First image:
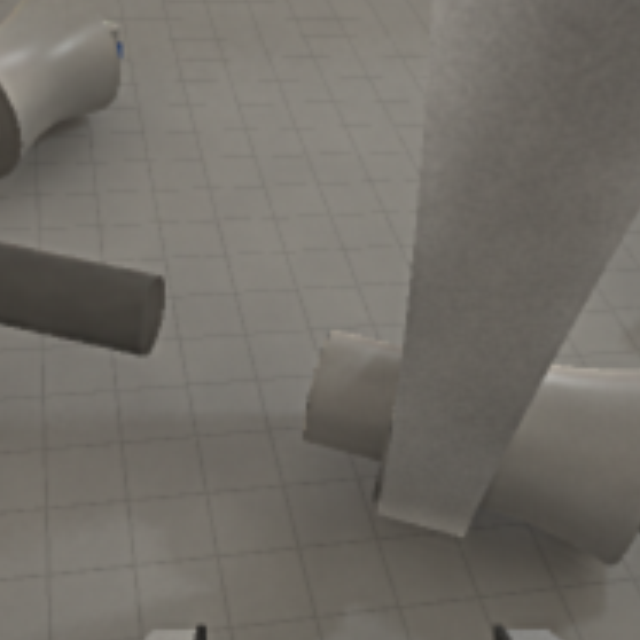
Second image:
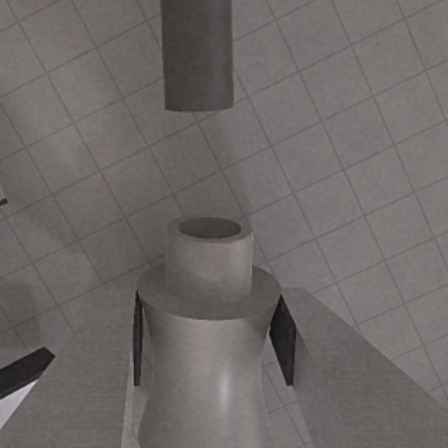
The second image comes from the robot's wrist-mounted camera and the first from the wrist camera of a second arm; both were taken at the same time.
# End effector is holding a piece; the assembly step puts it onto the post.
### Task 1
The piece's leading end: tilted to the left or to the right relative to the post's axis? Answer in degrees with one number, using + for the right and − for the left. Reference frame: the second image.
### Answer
3
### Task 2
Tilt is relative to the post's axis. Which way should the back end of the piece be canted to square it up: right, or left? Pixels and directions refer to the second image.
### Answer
It should be canted right.
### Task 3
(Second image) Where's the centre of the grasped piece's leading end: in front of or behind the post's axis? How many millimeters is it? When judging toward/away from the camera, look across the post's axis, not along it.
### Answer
9.6 mm behind
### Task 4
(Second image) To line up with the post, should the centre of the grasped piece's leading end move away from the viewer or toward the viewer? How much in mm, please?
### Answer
9.6 mm toward
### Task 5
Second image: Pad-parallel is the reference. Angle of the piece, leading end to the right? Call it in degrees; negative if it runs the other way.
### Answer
0
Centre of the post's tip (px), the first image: (152, 316)
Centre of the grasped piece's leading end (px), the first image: (317, 385)
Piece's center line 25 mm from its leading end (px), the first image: (457, 421)
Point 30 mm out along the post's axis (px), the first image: (322, 353)
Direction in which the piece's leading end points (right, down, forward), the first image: [-0.96, -0.25, 0.15]
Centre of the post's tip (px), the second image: (199, 106)
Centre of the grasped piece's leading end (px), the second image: (209, 227)
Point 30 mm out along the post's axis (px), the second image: (203, 243)
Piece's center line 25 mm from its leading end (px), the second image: (207, 324)
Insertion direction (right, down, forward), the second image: [-0.04, -0.98, -0.22]
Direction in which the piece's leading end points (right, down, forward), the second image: [0.00, -0.98, -0.22]
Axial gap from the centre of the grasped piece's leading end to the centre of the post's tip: 29.7 mm
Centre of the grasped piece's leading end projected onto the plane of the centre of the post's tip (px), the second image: (205, 100)
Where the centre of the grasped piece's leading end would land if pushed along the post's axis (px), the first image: (157, 349)
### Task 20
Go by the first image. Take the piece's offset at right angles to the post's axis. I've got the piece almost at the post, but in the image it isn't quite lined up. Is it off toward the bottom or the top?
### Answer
bottom
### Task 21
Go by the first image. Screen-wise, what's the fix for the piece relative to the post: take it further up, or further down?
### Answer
Take it further up on the screen.
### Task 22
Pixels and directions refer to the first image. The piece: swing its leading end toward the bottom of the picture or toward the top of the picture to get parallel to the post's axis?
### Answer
Down
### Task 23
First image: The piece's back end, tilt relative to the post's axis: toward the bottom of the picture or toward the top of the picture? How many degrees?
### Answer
2 deg down
